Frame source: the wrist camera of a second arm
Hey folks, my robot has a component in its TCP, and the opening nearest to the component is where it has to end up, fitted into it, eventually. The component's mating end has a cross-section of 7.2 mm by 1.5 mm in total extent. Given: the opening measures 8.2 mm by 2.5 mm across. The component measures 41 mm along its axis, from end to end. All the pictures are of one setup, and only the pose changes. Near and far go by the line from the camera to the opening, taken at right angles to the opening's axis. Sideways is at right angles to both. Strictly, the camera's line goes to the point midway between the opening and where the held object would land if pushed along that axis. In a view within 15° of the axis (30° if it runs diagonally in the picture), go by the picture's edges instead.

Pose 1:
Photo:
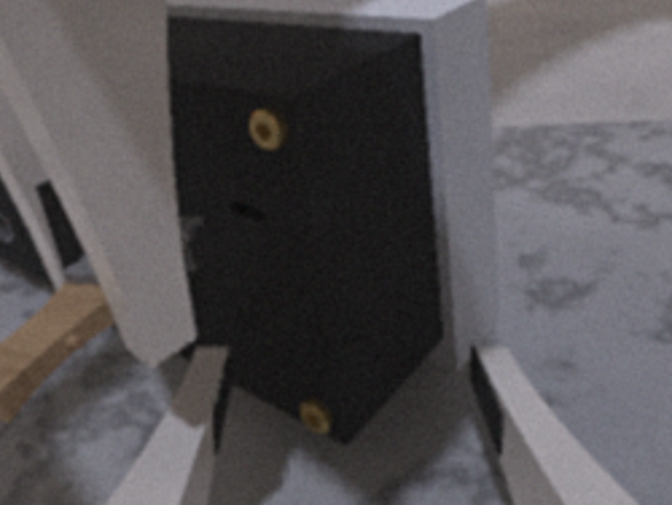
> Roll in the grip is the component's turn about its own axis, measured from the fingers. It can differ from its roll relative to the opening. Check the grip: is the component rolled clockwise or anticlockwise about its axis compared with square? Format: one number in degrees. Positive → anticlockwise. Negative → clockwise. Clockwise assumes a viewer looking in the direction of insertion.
8

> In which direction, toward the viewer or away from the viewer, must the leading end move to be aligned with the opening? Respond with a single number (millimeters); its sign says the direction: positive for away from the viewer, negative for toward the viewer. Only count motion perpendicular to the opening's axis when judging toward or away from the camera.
3

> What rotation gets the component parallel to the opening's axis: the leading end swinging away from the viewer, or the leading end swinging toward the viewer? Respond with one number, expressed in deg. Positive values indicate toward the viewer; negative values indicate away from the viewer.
10

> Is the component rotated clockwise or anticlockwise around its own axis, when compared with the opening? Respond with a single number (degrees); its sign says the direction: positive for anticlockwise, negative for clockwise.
8

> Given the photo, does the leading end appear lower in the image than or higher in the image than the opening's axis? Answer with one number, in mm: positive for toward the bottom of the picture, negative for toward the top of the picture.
-4

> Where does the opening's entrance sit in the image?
[247, 211]

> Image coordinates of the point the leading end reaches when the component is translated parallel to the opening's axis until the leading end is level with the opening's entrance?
[244, 188]

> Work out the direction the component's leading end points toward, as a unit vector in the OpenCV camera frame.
[0.46, -0.38, 0.80]

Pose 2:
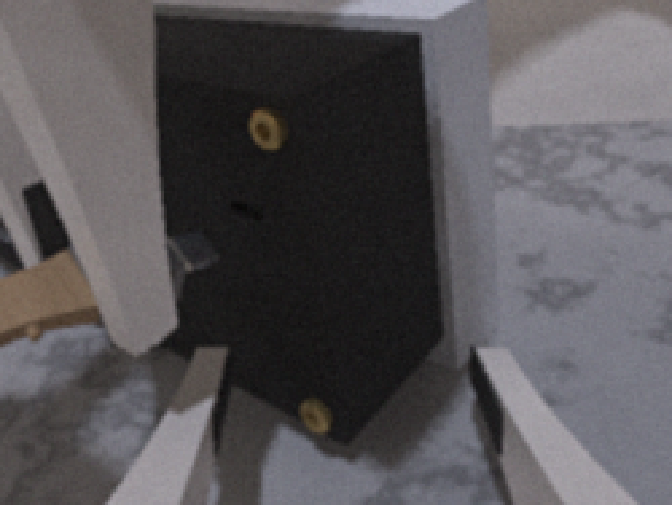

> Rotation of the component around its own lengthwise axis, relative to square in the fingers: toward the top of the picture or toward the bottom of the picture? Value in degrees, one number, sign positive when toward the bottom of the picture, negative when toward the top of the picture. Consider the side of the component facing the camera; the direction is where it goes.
24

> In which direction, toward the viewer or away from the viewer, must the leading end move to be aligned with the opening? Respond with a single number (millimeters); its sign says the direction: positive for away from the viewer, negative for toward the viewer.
1

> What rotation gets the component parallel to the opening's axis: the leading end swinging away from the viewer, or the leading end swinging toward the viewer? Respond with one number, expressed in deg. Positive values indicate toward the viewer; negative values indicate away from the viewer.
0

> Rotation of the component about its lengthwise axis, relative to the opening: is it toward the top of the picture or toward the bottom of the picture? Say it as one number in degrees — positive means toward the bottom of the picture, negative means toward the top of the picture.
23

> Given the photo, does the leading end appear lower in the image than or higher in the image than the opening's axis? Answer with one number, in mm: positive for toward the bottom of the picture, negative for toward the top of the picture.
1

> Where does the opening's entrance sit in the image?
[247, 211]

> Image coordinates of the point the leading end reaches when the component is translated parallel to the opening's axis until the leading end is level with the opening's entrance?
[254, 215]

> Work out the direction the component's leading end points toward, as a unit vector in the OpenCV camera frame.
[0.74, -0.15, 0.65]

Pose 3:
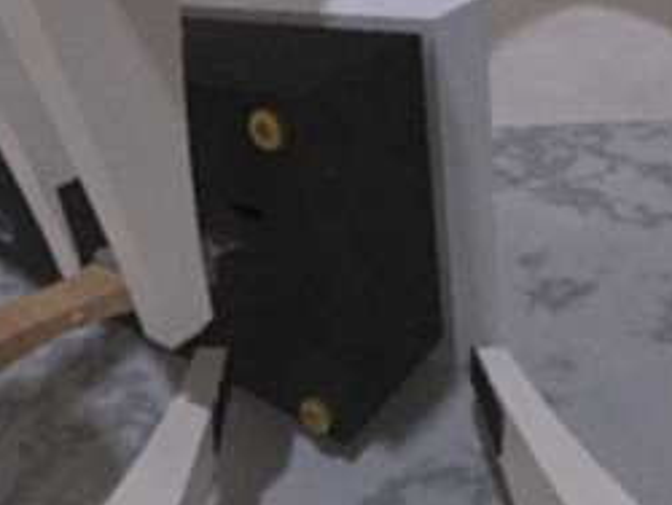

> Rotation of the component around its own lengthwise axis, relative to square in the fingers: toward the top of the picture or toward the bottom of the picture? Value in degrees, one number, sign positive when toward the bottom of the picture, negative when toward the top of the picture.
0

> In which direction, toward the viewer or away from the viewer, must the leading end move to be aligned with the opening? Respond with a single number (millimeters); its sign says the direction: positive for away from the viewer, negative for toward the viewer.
3

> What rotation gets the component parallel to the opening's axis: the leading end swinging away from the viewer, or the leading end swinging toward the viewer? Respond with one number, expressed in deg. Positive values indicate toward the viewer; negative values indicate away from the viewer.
5

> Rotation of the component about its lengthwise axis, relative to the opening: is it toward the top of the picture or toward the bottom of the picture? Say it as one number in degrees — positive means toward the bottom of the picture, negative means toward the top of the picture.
-4

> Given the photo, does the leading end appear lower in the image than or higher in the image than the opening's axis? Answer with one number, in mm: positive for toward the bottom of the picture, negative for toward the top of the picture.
2

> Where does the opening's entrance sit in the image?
[247, 211]

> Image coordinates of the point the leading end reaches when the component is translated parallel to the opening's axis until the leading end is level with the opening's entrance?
[261, 215]

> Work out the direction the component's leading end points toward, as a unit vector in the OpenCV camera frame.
[0.66, -0.20, 0.73]

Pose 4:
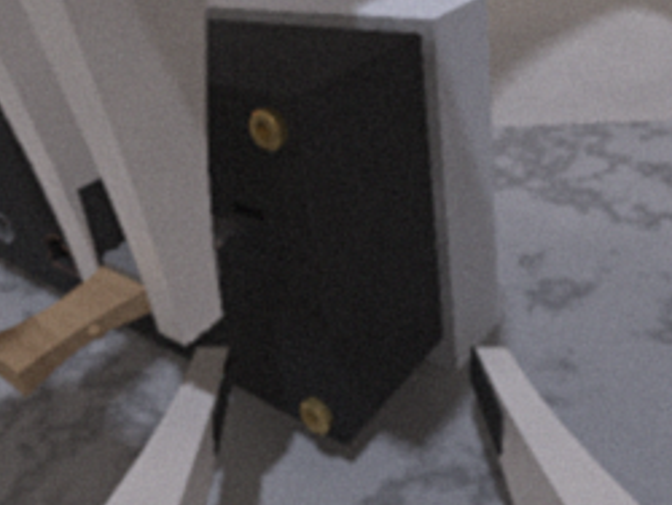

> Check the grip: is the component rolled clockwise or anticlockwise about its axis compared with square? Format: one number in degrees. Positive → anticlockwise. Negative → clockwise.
0

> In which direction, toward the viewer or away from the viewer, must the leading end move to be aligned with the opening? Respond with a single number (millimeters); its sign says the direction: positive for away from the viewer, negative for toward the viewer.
0

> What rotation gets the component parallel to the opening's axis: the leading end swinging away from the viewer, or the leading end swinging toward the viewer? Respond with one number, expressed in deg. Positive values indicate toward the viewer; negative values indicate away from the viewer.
0

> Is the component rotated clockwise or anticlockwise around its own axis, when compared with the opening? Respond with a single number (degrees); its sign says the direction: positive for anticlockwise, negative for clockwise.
0

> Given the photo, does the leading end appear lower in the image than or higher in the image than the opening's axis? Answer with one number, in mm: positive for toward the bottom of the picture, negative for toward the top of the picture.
0

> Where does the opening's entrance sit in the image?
[247, 211]

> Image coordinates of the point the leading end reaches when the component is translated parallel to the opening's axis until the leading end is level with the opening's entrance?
[247, 211]

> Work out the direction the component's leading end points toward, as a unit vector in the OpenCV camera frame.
[0.63, -0.36, 0.69]

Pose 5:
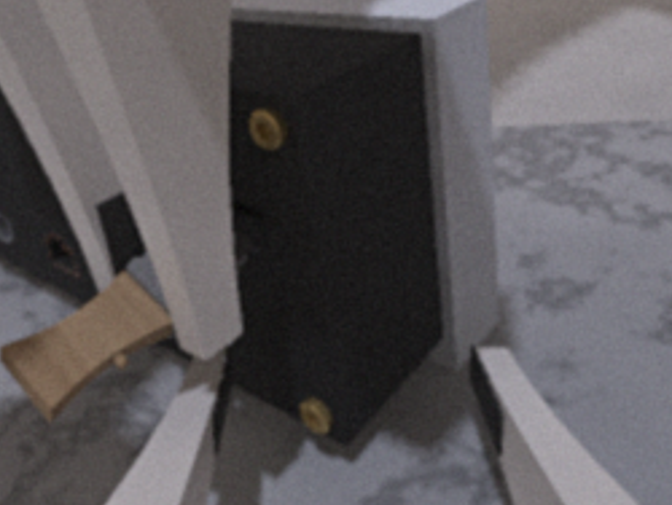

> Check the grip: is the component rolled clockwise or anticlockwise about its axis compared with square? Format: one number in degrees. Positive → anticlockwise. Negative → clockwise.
-28

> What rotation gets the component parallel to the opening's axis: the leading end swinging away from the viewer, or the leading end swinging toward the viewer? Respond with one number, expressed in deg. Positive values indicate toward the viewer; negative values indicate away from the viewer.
0

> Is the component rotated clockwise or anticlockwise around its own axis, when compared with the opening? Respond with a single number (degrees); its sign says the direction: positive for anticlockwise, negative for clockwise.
-28

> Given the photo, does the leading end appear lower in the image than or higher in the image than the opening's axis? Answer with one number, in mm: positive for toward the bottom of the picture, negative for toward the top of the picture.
3

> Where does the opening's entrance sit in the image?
[247, 211]

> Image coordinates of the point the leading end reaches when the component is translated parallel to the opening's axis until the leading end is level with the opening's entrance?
[256, 229]

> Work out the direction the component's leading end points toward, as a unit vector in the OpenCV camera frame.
[0.63, -0.36, 0.69]

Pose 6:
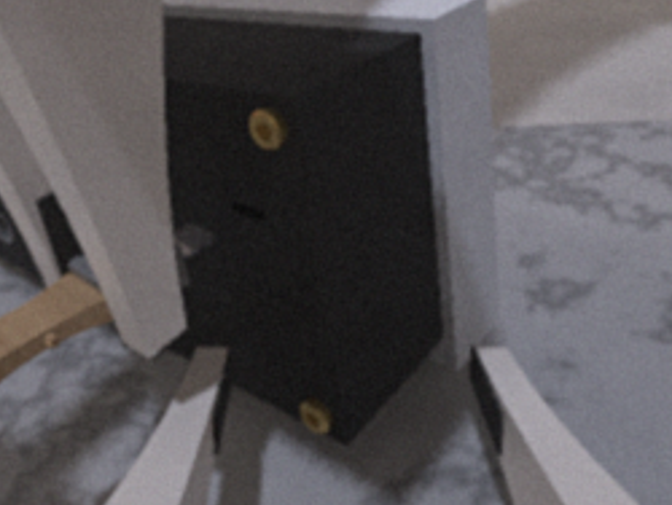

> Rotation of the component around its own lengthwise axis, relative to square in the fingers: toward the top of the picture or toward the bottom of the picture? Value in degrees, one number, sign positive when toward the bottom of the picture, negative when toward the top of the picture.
-3

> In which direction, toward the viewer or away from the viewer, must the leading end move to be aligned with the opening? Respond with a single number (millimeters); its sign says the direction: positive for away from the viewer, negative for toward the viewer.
-2

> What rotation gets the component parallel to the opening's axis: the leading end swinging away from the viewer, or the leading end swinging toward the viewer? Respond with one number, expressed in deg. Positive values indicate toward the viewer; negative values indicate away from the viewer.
-3

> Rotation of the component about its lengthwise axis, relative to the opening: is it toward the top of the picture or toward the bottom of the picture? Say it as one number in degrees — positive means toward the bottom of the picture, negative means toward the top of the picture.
1

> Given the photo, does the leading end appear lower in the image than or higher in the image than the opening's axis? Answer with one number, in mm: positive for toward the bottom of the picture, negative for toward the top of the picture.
-1

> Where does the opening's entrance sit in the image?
[247, 211]

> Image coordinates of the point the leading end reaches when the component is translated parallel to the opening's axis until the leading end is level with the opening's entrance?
[238, 209]

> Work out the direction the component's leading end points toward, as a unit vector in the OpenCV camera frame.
[0.68, -0.35, 0.64]

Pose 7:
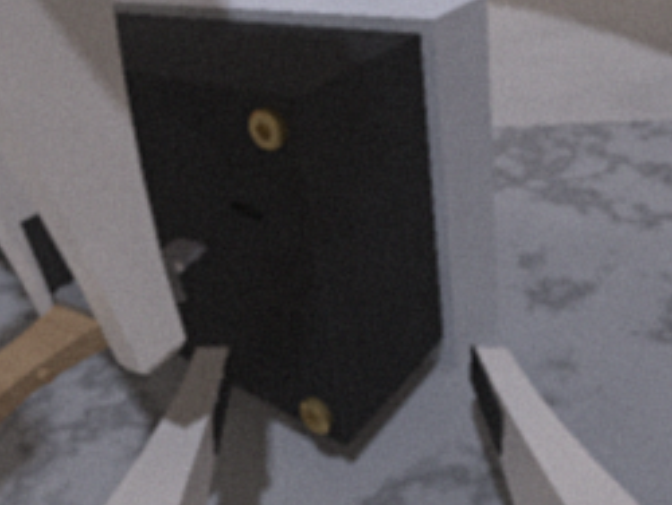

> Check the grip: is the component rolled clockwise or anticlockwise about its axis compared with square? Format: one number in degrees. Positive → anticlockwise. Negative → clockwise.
-7

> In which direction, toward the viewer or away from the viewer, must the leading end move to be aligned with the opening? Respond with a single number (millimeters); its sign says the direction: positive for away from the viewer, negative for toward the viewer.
2

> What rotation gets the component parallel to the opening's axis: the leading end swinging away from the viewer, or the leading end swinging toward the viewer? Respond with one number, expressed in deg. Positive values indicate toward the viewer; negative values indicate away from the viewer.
0

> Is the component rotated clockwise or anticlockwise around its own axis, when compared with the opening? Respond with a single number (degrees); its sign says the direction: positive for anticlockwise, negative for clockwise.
5

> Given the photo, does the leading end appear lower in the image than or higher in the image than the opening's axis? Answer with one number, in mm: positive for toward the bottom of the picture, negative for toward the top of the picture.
0

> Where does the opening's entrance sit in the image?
[247, 211]

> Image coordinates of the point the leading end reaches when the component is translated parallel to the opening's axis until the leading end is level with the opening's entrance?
[252, 207]

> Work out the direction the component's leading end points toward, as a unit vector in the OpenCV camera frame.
[0.60, -0.40, 0.69]
